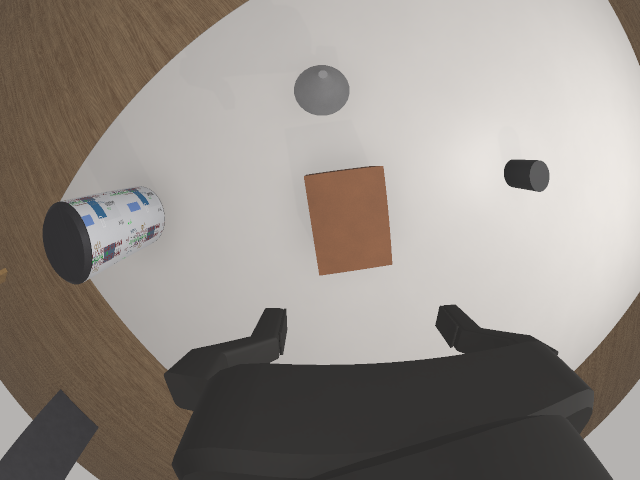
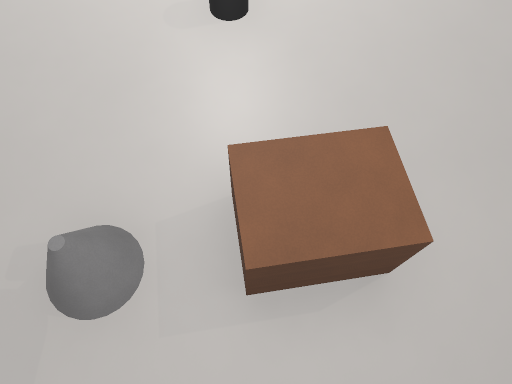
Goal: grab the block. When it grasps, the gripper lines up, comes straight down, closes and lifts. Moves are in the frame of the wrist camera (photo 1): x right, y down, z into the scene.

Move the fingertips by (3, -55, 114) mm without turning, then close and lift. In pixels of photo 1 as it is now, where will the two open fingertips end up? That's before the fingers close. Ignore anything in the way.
(306, 216) and (387, 218)

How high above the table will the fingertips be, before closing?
31 mm

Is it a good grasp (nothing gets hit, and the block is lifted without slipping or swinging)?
Yes

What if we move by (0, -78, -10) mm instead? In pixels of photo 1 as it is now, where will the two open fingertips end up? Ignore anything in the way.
(284, 135) and (444, 144)

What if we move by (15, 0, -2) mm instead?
(319, 320) and (464, 314)
